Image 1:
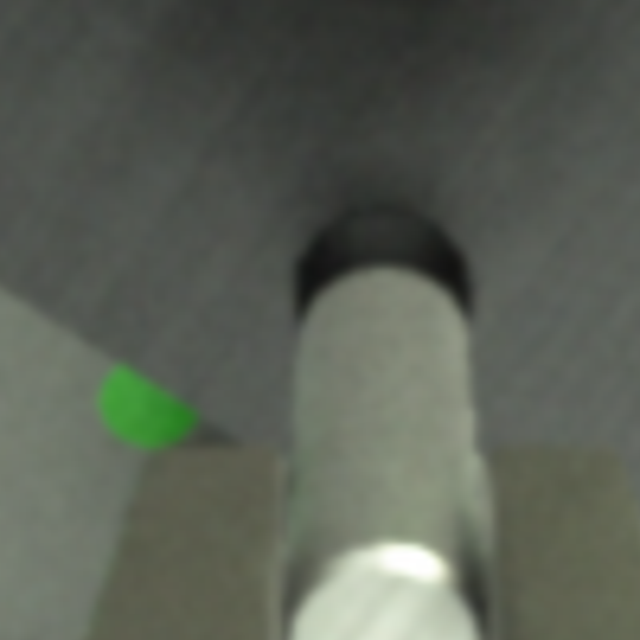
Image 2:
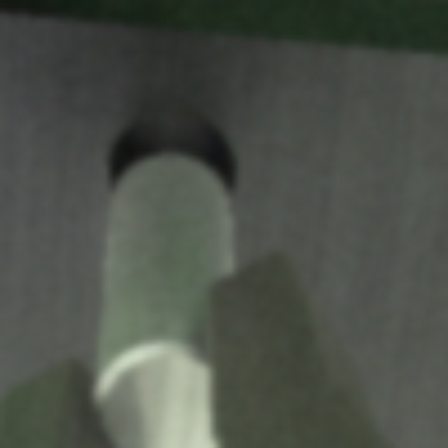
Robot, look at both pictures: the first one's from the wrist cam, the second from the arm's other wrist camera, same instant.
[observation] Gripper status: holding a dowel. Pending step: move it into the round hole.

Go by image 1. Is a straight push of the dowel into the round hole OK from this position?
Yes. It's lined up and straight, so slide it straight in.
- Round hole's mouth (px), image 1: (382, 299)
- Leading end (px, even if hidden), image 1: (383, 343)
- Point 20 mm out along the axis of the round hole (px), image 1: (381, 397)
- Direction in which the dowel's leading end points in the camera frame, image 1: [0.00, -0.46, 0.89]
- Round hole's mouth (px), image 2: (170, 175)
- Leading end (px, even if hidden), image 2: (170, 208)
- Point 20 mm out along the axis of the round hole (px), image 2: (170, 242)
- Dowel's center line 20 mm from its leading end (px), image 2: (169, 280)
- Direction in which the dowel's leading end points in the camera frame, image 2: [0.00, -0.46, 0.89]
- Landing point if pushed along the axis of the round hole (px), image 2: (170, 177)
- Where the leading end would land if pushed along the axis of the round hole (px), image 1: (383, 297)

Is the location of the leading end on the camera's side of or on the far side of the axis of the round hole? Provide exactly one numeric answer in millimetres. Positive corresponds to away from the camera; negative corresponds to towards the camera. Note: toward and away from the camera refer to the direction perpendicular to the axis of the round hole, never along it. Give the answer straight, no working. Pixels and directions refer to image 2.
0.2
